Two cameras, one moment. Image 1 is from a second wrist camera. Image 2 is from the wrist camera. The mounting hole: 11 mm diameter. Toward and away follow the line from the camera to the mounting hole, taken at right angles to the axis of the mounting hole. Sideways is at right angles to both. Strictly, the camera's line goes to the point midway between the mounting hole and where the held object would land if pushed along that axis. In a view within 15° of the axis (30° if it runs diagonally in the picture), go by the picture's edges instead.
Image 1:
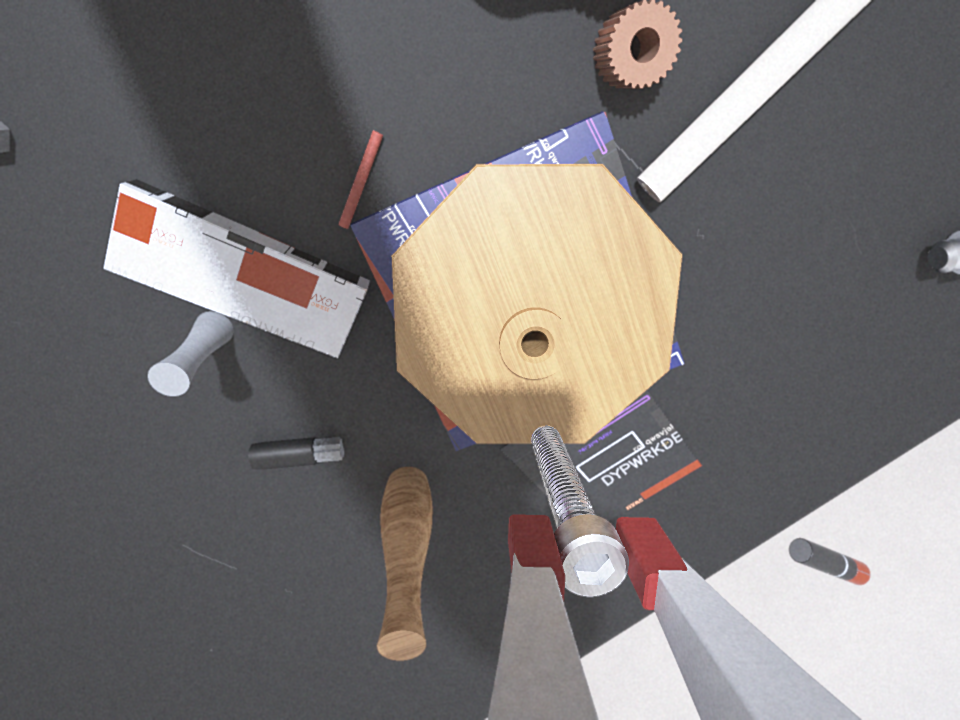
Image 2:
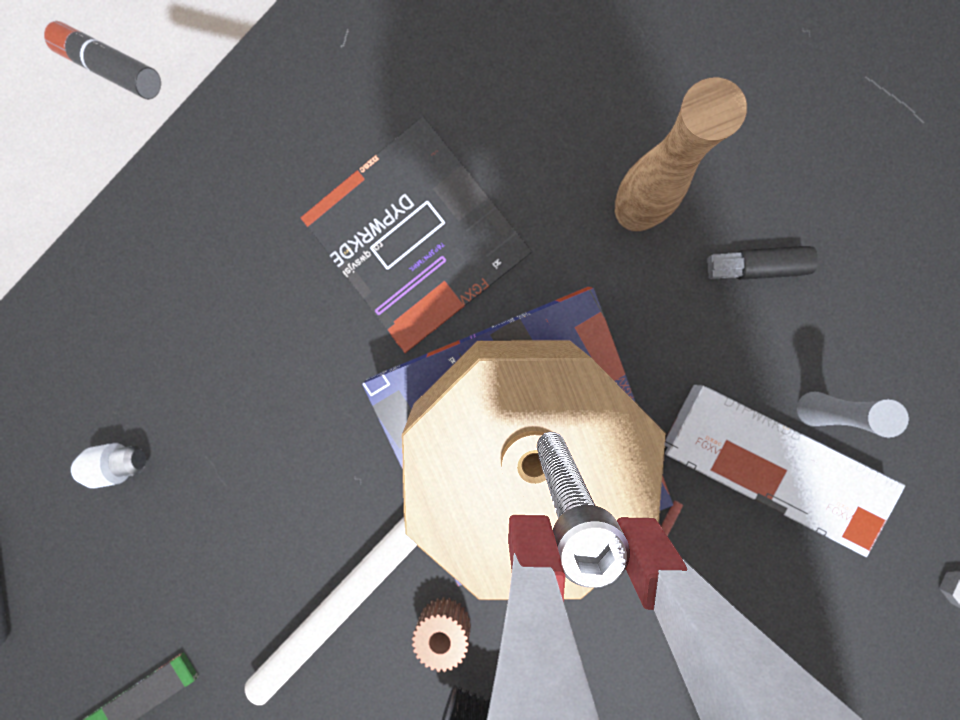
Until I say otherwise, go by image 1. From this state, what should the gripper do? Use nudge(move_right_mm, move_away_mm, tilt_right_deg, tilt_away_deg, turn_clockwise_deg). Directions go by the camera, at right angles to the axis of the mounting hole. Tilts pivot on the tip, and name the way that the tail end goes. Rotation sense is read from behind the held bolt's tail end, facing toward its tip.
nudge(9.1, -21.5, -1, 0, 0)
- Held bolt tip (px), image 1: [545, 438]
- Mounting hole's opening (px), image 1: [535, 345]
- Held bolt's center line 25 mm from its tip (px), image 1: [558, 474]
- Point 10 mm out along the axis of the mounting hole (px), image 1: [538, 351]
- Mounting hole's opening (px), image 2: [535, 467]
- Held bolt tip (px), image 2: [550, 445]
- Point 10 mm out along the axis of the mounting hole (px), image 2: [538, 477]
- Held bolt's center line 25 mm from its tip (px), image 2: [562, 476]
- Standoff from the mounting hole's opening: 3.60 cm
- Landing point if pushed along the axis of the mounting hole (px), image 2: [536, 413]
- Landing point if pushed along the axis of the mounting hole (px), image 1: [533, 400]
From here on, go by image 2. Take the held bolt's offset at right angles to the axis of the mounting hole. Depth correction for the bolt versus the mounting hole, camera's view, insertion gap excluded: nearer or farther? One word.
farther
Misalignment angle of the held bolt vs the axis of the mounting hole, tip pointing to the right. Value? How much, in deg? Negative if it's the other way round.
1
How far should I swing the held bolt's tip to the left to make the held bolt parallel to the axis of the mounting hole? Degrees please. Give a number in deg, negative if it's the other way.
1
